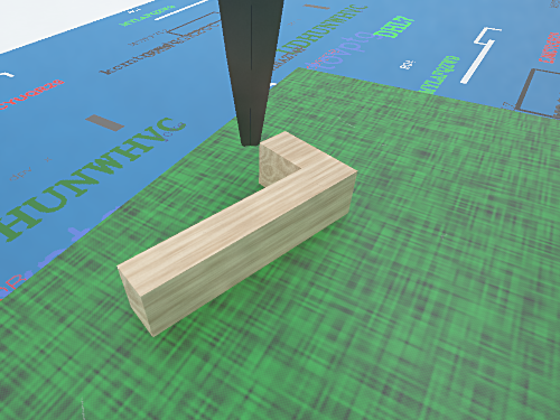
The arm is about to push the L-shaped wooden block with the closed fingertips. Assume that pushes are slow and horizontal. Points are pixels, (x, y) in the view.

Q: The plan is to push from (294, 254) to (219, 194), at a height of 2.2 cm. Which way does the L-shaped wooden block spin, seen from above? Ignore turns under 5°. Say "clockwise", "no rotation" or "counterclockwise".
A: clockwise
